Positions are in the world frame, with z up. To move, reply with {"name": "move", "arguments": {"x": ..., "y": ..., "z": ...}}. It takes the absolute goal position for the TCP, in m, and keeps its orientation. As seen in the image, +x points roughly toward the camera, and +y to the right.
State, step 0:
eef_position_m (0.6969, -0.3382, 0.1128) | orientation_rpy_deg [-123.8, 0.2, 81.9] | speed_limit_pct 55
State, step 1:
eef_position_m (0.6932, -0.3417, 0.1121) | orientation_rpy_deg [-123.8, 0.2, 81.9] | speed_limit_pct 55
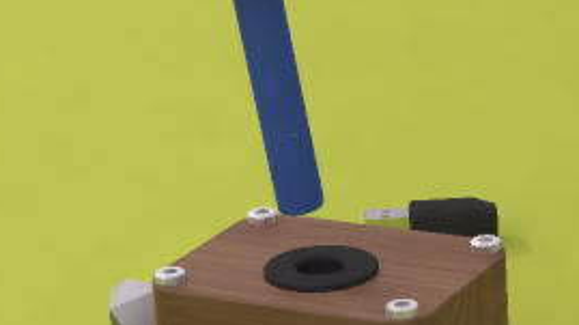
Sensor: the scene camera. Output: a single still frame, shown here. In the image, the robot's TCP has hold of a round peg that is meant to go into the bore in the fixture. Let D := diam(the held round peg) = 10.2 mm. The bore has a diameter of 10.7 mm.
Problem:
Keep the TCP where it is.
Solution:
{"name": "move", "arguments": {"x": 0.6932, "y": -0.3417, "z": 0.1121}}

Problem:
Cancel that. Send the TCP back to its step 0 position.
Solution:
{"name": "move", "arguments": {"x": 0.6969, "y": -0.3382, "z": 0.1128}}

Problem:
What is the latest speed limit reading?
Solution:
55%
